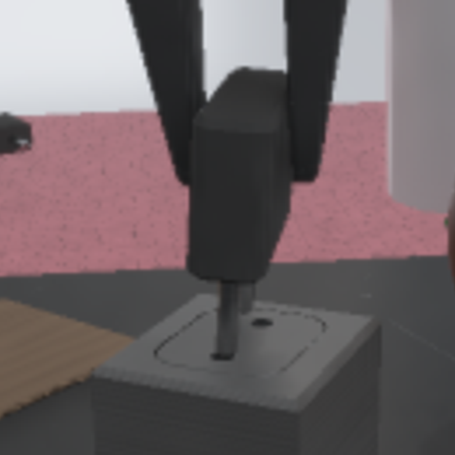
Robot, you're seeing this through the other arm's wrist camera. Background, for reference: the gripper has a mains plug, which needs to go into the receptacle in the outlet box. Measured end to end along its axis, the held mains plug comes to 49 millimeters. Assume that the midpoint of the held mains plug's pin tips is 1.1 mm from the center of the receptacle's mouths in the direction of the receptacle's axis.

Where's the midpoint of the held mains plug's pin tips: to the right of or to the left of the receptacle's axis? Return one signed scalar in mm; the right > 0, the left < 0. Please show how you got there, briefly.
Tip at [235, 330], receptacle at [242, 339]
Gap along the axis ≈ 1.1 mm
Pushed straight in, it lands at [235, 335]
Its miss has a component of 7.4 px to the left
Scale that way ≈ 5.01 px/mm
Offset = 7.4 / 5.01 = 1.5 mm
Answer: -1.5
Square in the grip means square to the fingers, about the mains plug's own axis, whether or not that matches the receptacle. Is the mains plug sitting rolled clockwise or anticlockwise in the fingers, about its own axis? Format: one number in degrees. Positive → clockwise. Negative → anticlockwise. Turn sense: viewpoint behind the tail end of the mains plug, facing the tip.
4
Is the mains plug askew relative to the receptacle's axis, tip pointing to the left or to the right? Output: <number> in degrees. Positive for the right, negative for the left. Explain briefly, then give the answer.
Tip at [235, 330]
30 mm back along its center line: [244, 190]
If it were straight, that would be at [232, 185]
The difference has a component of 11.9 px to the right
At about 5.23 px/mm, that's 11.9 / 5.23 = 2.3 mm
Its tail end leans asin(2.3 / 30) = 4° that way, so its tip points to the left
Answer: -4
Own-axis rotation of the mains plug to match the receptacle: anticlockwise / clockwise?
Clockwise
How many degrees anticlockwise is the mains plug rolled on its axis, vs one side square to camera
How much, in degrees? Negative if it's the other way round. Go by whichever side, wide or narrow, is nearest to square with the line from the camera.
-9
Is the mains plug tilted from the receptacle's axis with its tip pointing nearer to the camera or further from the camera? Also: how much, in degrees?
5° further
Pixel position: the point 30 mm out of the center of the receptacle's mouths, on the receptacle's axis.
[240, 193]
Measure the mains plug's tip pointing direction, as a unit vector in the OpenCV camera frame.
[-0.05, 0.92, 0.40]
